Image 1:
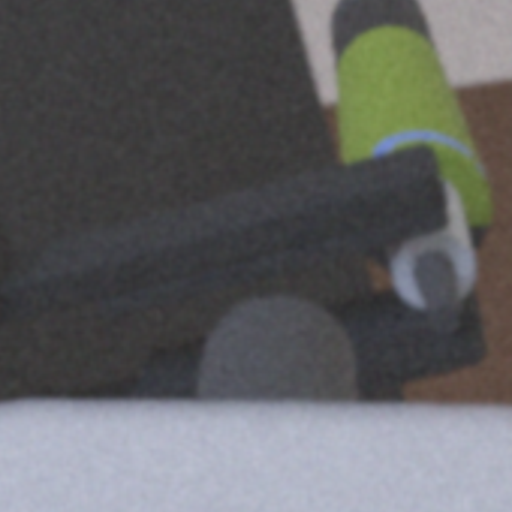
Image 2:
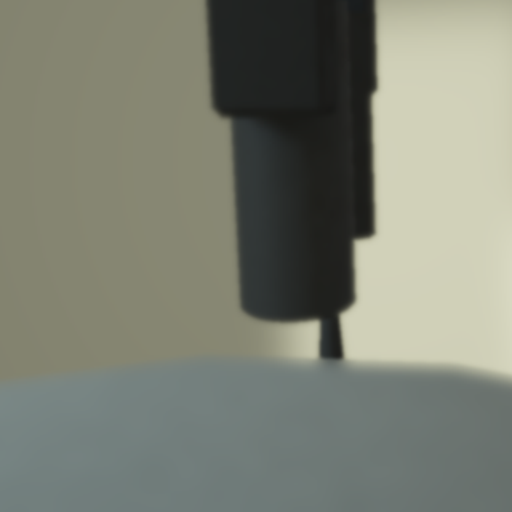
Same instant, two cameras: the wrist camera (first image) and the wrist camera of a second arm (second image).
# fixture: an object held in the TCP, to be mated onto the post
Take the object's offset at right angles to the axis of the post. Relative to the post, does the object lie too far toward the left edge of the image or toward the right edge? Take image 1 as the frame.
It lies too far toward the left edge.

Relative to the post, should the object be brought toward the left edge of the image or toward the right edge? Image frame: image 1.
It should be brought toward the right edge.
